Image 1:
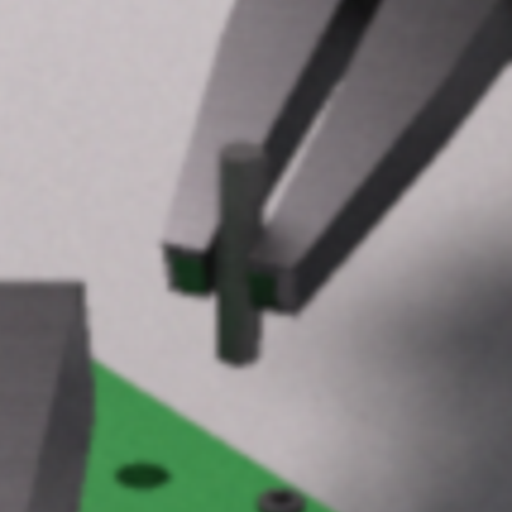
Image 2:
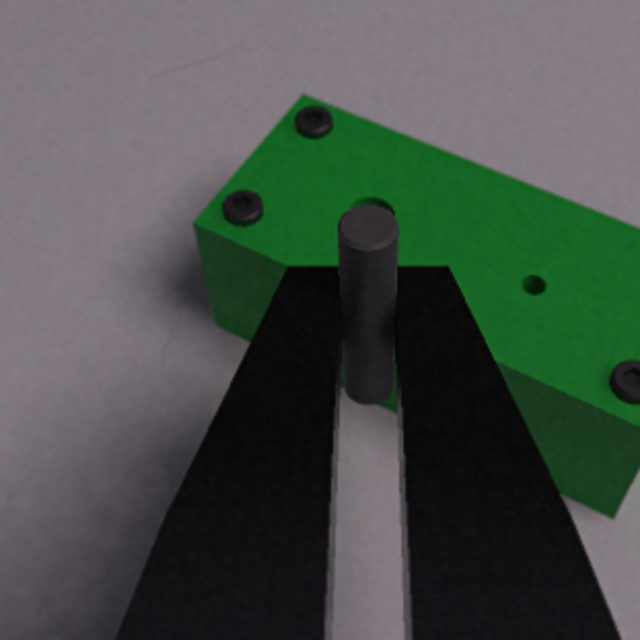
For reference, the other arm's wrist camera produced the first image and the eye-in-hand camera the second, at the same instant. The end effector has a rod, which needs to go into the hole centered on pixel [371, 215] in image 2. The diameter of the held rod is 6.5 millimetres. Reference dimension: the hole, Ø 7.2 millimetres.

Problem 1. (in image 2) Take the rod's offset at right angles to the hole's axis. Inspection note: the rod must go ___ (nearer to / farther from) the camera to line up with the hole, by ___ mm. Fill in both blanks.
Farther from, 31.4 mm
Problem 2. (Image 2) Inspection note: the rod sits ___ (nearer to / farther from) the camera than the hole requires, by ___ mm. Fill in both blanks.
Nearer to, 31.4 mm
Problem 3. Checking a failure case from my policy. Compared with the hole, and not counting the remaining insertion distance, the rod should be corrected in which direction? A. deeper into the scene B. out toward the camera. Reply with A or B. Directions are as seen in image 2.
A
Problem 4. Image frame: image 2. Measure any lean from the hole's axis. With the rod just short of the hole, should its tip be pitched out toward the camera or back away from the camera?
Back away from the camera
